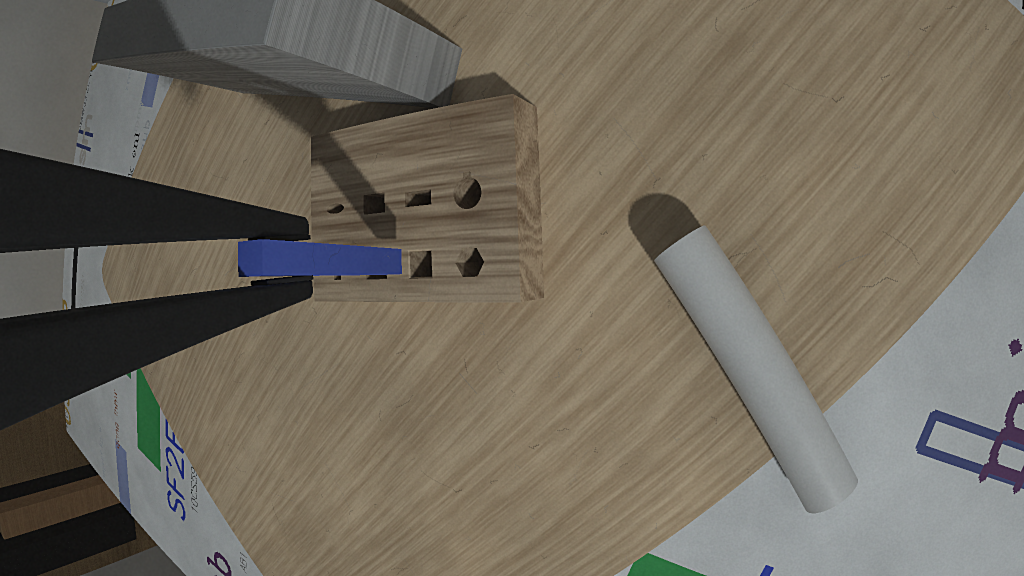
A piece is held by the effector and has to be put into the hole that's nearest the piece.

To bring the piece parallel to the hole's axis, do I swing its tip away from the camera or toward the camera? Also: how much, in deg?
8 degrees toward
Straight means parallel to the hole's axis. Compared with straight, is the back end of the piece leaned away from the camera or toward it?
Toward the camera
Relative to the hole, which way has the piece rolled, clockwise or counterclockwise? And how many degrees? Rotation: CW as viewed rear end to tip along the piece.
0 degrees
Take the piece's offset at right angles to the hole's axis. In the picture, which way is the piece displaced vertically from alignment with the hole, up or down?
Up
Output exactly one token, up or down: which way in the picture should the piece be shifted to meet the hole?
down
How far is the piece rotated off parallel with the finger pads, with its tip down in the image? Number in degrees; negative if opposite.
4
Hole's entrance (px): (419, 264)
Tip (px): (390, 262)
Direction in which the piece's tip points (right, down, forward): [0.31, -0.03, 0.95]
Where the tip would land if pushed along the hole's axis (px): (418, 261)
